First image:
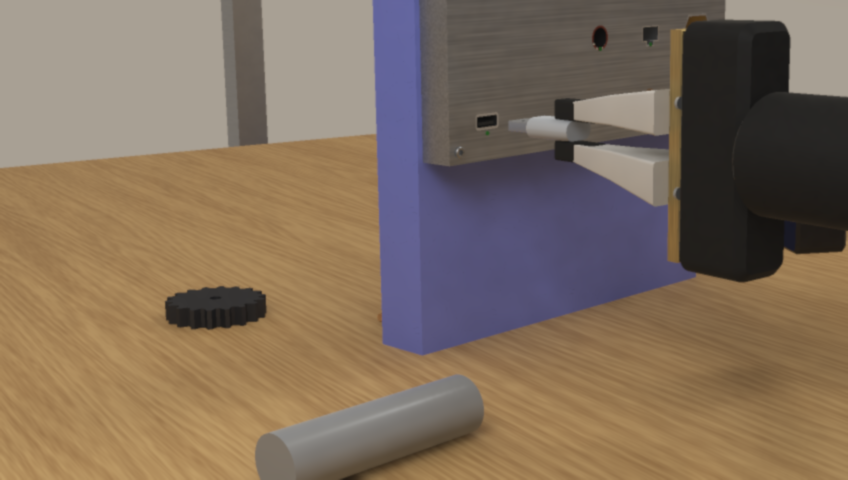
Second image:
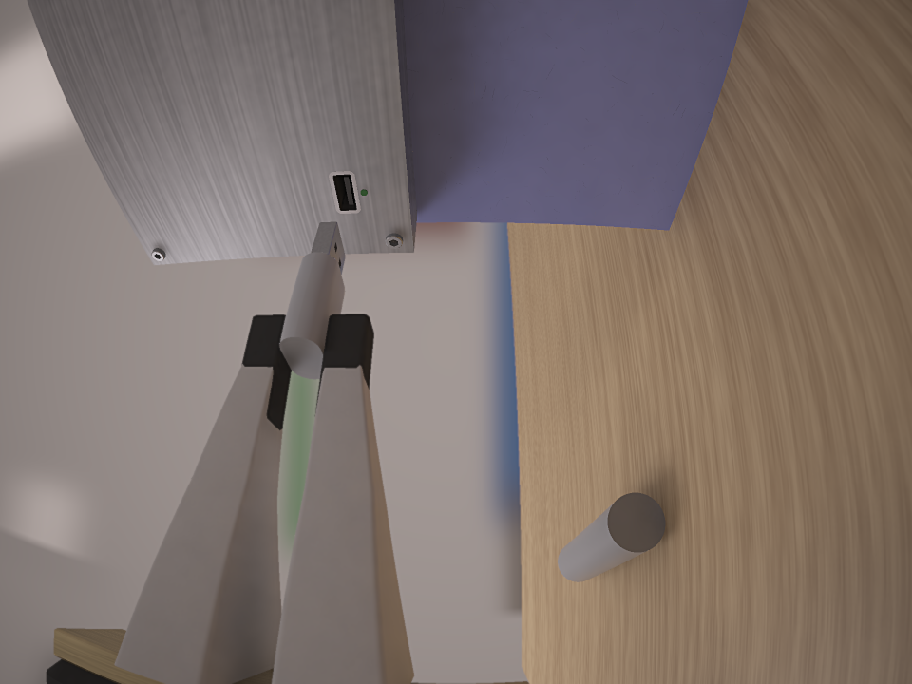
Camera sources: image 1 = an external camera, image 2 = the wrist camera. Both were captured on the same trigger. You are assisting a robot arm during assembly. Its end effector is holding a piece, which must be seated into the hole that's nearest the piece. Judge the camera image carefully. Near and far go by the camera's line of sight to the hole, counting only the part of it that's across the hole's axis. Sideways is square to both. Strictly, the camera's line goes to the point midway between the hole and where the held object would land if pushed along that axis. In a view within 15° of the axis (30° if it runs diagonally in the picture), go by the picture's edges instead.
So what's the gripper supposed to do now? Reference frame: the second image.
It's lined up and straight, so push it straight in.
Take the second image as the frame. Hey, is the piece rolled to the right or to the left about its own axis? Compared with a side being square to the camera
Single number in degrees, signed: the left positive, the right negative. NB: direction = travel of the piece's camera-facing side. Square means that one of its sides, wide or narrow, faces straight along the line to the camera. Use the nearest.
21.7
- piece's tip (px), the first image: (517, 124)
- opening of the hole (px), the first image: (487, 121)
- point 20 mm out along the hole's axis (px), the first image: (519, 124)
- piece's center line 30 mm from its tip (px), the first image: (569, 129)
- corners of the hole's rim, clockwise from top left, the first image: (476, 117), (496, 114), (496, 125), (477, 128)
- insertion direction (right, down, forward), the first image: [-0.68, -0.14, 0.72]
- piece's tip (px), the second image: (333, 239)
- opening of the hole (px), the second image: (345, 193)
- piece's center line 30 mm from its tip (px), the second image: (309, 339)
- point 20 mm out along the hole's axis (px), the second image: (331, 242)
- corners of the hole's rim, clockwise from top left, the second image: (332, 175), (350, 174), (357, 210), (340, 210)
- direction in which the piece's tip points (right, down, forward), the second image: [0.00, -0.82, 0.57]
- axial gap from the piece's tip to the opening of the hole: 19.0 mm
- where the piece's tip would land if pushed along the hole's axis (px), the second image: (345, 193)
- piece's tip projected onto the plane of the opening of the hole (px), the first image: (486, 121)
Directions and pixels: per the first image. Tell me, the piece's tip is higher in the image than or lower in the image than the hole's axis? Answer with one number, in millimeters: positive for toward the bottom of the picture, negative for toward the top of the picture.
0.1
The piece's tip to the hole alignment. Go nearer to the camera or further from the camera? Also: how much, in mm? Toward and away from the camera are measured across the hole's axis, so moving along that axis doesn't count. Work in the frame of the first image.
further, 0.2 mm
